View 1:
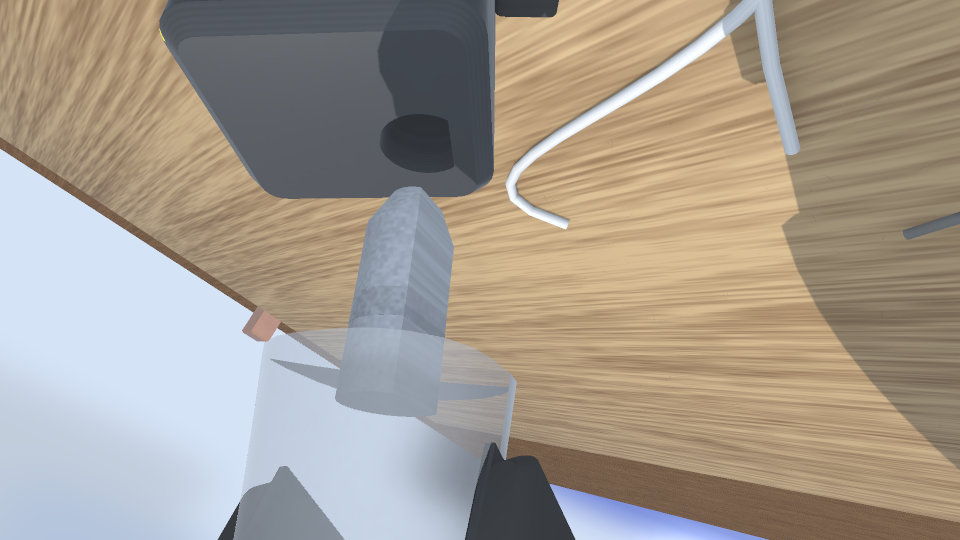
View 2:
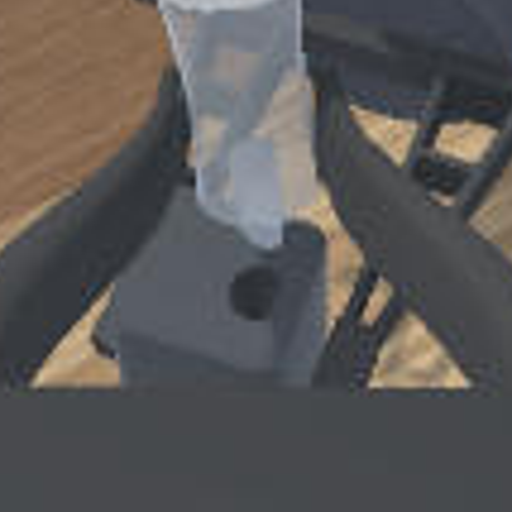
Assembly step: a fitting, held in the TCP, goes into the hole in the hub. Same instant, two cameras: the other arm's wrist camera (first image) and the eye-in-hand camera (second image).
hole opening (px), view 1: x=423, y=145
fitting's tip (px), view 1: x=418, y=202
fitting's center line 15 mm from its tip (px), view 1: x=398, y=342
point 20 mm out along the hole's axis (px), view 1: x=410, y=298
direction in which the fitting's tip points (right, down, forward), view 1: [0.08, -0.89, 0.44]
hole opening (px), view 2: x=257, y=293
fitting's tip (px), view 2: x=269, y=234
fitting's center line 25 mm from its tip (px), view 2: x=255, y=141
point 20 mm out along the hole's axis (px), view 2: x=253, y=223
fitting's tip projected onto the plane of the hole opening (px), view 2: x=271, y=272
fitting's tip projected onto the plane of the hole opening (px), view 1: x=425, y=118

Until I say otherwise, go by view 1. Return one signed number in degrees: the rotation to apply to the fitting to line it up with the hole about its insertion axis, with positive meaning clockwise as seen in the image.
21

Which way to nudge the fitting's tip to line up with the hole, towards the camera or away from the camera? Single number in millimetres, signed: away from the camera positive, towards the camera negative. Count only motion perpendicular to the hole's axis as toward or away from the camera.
4.7

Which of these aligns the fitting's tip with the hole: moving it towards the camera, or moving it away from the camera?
away

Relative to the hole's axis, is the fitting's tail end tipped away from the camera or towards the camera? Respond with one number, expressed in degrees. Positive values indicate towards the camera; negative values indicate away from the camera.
-3

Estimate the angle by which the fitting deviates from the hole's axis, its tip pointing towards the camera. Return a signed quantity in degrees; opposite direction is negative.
3

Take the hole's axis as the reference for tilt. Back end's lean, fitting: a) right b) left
b

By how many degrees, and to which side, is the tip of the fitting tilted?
3° to the right
